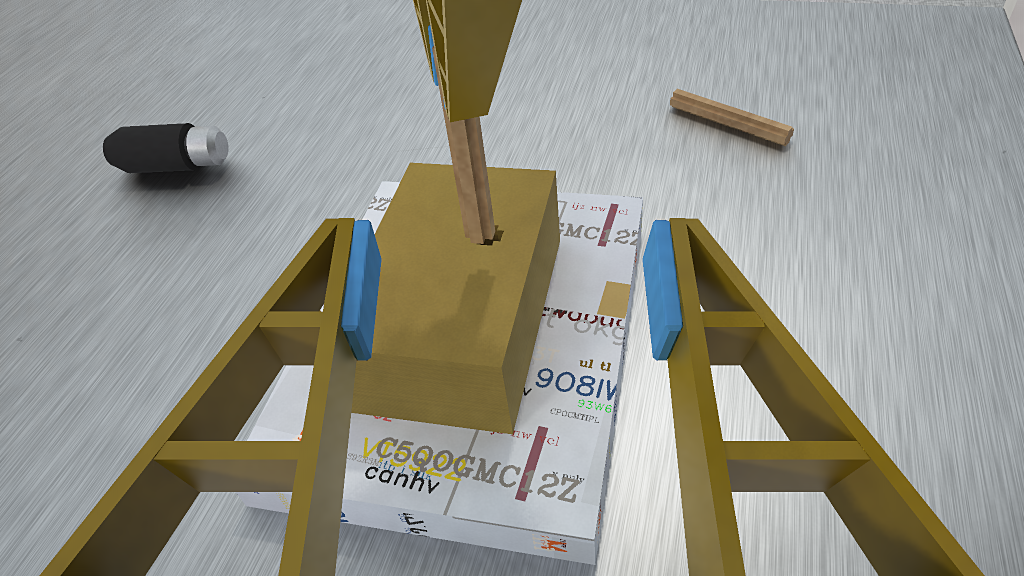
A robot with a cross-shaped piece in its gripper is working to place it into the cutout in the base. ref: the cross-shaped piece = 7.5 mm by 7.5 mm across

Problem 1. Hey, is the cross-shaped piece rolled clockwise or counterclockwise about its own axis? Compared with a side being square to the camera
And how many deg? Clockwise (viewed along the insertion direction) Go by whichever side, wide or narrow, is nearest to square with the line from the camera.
Clockwise, 19.2 degrees
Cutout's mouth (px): [487, 234]
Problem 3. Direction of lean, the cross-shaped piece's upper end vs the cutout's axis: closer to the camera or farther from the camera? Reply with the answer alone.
Farther
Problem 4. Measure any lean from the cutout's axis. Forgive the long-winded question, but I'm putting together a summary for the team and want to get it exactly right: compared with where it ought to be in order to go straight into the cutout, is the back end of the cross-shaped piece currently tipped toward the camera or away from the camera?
Away
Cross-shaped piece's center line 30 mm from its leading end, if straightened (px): [464, 141]
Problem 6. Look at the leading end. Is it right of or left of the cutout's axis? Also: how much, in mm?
Left, 2 mm
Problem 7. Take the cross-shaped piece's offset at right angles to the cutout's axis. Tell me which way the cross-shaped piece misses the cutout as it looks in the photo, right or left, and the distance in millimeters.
Left, 2 millimeters
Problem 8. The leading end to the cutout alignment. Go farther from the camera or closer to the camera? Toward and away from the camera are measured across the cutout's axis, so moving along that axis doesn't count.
Farther
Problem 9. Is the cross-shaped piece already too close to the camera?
Yes
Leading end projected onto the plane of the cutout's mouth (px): [485, 263]
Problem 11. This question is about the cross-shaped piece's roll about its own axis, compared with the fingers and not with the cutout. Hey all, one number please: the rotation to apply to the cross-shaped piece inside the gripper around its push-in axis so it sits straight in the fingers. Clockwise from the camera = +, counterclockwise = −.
-28.3°
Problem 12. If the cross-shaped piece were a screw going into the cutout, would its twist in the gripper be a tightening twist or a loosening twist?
It would be a tightening twist of 28.3 degrees.
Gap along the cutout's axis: 11 mm
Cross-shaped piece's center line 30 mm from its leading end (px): [465, 138]
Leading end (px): [480, 234]
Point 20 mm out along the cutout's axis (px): [479, 179]
